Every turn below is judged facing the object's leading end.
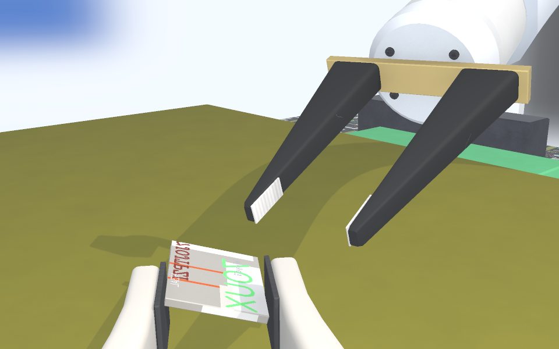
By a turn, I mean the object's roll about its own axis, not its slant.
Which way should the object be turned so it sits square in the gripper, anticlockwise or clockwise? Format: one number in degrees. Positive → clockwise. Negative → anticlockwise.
16

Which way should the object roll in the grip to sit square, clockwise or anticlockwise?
clockwise
